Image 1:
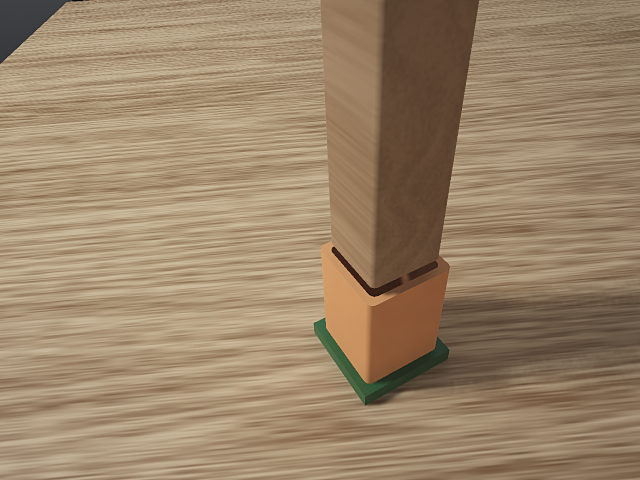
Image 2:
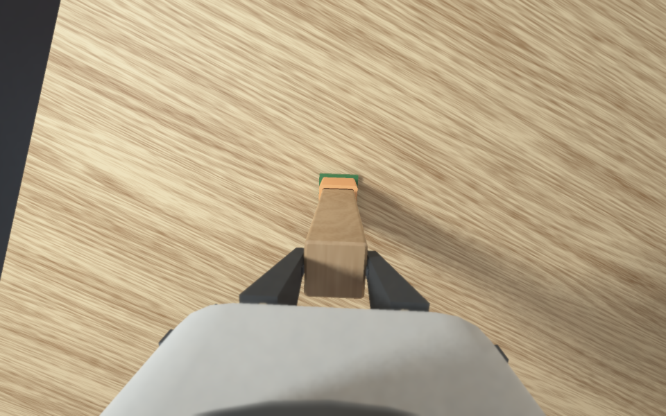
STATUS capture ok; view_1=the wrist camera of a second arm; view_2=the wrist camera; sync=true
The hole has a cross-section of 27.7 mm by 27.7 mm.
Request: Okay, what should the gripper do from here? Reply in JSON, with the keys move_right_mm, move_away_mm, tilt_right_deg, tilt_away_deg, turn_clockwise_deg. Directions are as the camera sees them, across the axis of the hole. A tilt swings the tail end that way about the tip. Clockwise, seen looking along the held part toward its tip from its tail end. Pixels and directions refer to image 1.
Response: {"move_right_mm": 0.0, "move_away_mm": 0.0, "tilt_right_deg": 0, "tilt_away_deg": 0, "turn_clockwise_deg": 0}
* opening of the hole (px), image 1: (383, 256)
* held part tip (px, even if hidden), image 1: (383, 251)
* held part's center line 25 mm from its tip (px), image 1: (386, 193)
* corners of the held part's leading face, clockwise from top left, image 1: (334, 244), (392, 219), (435, 259), (373, 288)
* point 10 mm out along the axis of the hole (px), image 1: (384, 235)
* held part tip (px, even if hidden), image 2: (337, 204)
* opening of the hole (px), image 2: (337, 203)
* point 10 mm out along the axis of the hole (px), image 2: (337, 206)
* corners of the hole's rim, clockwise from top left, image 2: (322, 187), (354, 189), (352, 219), (321, 218)
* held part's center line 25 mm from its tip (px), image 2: (337, 212)
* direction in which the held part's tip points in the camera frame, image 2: [0.03, -0.25, 0.97]
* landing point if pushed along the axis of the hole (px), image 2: (337, 203)
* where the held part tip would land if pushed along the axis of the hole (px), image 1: (383, 256)
